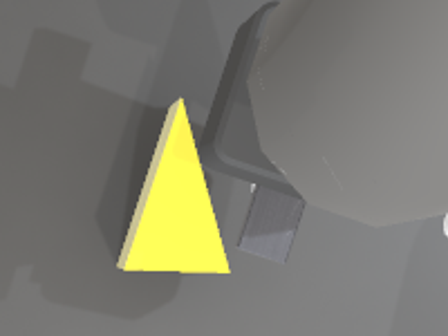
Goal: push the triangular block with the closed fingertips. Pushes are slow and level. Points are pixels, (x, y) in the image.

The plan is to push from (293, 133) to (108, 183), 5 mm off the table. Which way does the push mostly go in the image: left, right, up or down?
left

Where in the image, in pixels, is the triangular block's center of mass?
(172, 213)

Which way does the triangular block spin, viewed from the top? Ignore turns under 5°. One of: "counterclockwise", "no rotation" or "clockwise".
counterclockwise
